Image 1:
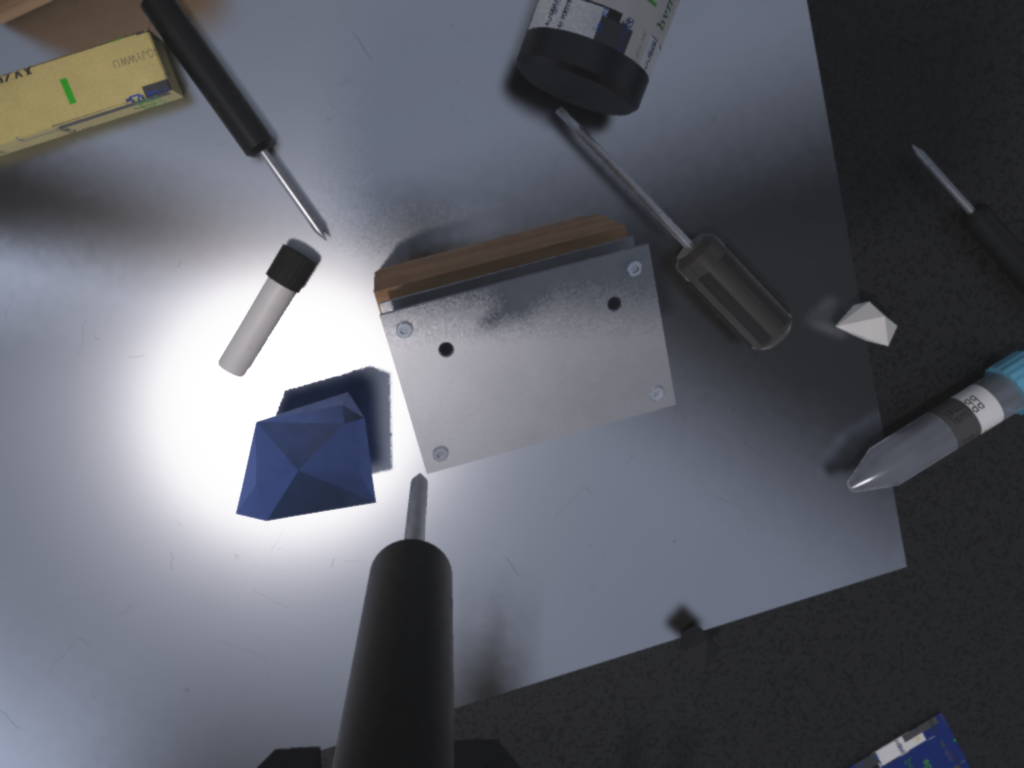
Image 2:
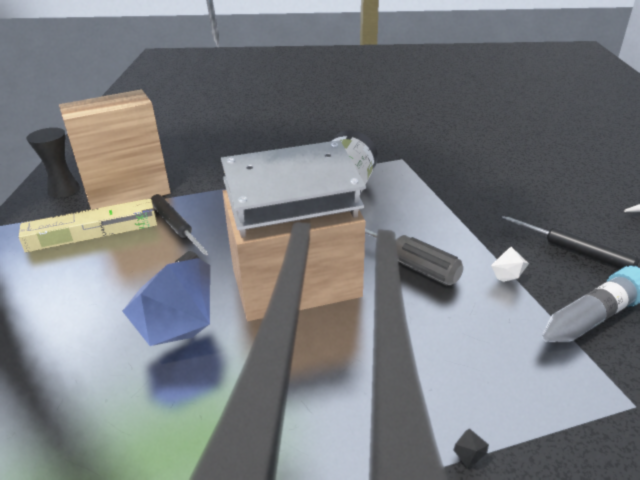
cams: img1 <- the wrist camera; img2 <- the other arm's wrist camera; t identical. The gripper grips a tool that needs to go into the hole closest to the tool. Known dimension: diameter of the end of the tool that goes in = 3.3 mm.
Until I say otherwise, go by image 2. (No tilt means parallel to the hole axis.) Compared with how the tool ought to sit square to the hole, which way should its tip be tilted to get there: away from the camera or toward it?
Away from the camera
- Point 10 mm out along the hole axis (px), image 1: [449, 359]
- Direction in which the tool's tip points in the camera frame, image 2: [0.06, 0.76, 0.65]

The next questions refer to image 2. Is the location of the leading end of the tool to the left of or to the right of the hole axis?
Left

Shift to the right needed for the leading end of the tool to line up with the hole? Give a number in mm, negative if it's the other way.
11
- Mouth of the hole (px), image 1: [446, 349]
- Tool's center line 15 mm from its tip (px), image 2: [212, 17]
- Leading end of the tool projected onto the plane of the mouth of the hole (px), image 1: [407, 359]
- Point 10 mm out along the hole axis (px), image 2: [248, 153]

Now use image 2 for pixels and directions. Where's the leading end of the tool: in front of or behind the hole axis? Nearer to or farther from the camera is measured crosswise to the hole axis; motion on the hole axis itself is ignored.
In front

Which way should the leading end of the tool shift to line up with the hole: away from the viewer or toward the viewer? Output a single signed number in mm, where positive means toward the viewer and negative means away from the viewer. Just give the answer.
-1

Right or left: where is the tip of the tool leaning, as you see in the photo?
right
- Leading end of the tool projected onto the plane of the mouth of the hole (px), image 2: [231, 169]
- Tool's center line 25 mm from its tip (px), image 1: [415, 529]
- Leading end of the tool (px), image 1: [420, 474]
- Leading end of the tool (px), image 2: [217, 47]
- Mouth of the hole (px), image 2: [249, 167]
